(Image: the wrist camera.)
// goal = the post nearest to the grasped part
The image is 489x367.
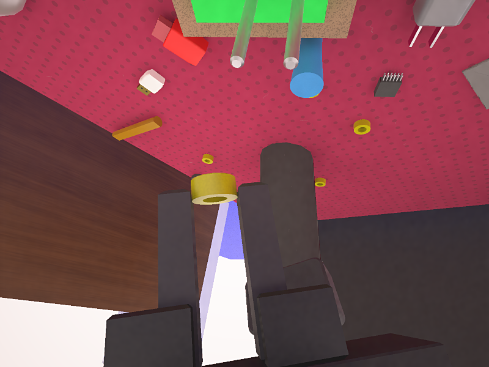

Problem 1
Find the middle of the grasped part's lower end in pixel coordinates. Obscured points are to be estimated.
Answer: [213, 179]
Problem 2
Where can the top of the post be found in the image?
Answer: [236, 63]
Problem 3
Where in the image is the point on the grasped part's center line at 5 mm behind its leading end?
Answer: [214, 193]
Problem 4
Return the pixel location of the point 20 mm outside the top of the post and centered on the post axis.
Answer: [228, 99]
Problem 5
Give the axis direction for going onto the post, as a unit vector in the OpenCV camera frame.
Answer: [0.16, -0.89, 0.43]
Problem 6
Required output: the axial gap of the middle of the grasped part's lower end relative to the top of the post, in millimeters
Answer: 55 mm
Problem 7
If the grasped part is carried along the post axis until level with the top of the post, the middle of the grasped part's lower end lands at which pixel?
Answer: [239, 68]
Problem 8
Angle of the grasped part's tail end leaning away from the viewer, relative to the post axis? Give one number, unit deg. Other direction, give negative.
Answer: 6.9
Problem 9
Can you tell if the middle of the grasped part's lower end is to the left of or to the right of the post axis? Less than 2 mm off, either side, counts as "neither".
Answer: neither
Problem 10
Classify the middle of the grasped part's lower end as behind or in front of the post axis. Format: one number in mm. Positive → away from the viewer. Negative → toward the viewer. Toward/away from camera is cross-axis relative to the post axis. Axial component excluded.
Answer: 2
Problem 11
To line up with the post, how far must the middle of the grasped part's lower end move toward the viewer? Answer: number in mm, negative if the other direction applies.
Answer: 2
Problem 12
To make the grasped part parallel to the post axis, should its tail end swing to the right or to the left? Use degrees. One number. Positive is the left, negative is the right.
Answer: 17.6
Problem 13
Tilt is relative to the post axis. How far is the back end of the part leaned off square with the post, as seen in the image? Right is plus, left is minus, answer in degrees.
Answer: 17.6°
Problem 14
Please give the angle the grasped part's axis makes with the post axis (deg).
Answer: 18.9 deg
